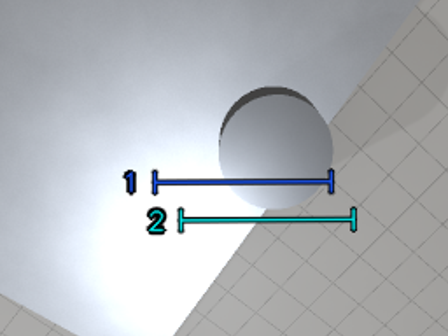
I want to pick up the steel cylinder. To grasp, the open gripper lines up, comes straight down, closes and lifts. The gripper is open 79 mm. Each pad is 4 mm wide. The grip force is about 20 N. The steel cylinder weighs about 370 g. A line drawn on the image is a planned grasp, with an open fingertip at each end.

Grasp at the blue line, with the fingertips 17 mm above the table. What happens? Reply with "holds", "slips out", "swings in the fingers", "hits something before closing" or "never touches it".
slips out
